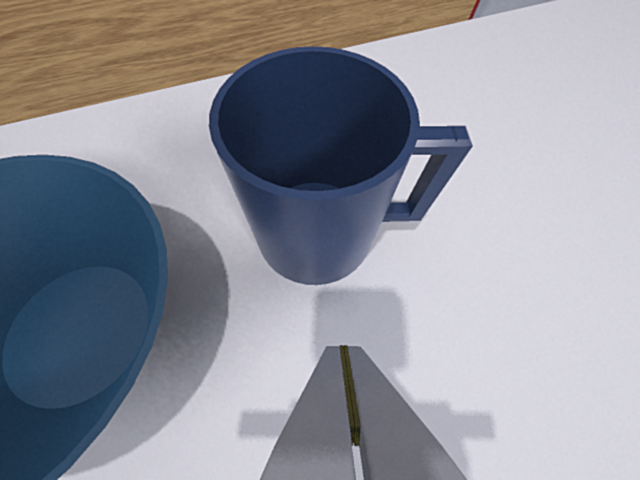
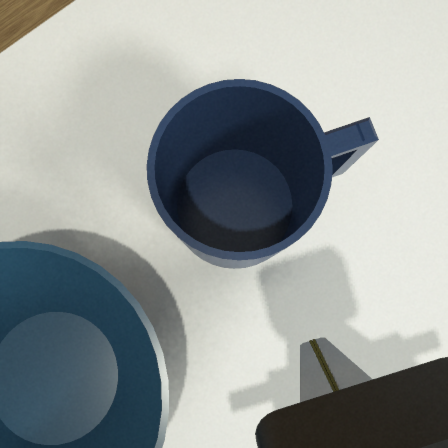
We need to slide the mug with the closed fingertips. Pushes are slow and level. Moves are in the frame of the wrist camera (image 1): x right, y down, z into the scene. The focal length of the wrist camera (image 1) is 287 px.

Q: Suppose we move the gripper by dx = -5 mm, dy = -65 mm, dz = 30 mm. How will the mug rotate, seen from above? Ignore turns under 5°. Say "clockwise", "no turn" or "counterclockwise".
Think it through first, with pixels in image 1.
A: The push goes from [343, 352] to [327, 185].
In image 1, it goes mostly up.
The center of mass is at [325, 194]. Projected to the push's height, it's at [327, 160].
The push's line passes through the center of mass.
Pushing up, through the center of mass, slides it with almost no turn.
Answer: no turn

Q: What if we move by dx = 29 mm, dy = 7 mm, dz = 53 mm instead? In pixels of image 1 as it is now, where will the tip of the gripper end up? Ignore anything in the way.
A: [390, 326]
